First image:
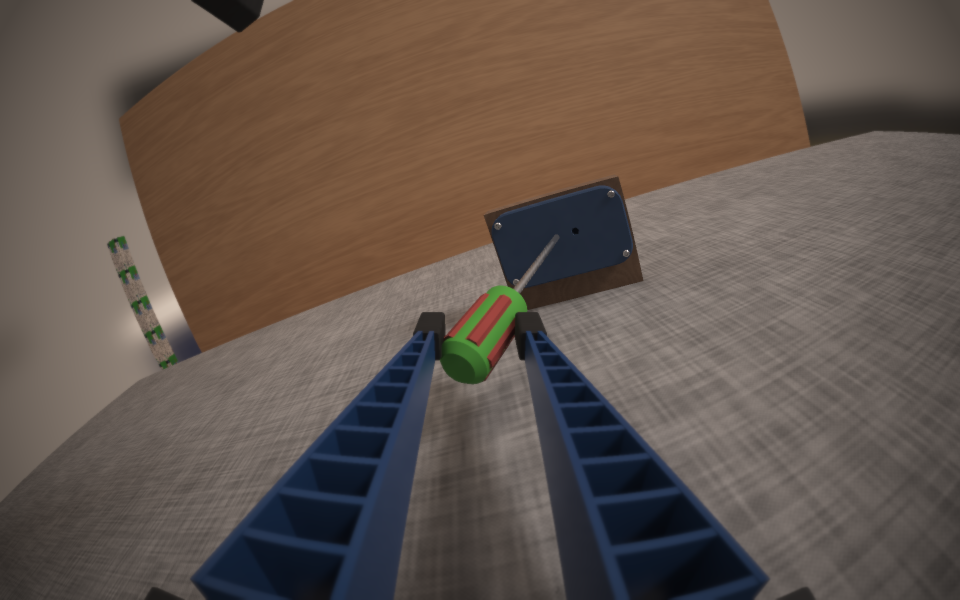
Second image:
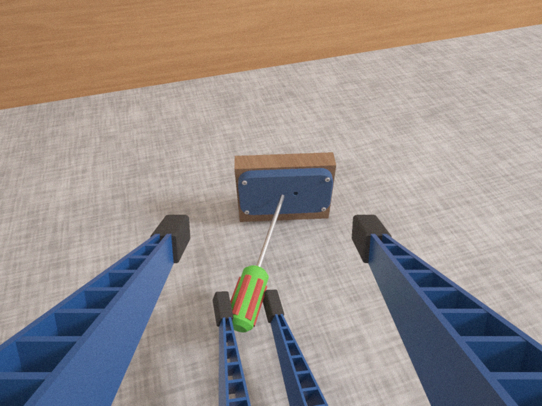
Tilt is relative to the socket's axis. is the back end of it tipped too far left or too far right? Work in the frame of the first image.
left

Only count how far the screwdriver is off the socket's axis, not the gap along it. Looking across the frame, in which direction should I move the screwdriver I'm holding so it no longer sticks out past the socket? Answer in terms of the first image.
To the right.

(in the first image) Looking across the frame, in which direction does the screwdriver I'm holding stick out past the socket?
To the left.

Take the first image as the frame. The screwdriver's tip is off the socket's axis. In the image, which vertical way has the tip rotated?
Up

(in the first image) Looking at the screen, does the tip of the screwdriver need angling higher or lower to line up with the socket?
Lower

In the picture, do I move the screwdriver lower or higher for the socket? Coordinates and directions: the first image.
Move it higher in the picture.
